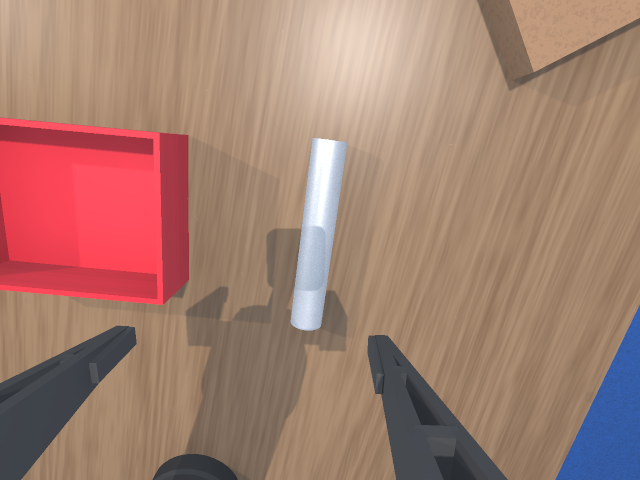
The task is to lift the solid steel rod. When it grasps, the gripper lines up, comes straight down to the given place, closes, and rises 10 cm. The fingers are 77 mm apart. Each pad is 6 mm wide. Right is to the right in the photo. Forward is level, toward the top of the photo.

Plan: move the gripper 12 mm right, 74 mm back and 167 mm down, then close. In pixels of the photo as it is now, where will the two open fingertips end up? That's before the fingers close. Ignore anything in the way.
(265, 313) and (357, 316)

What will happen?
It swings in the fingers, since they grip too far from its center of mass.
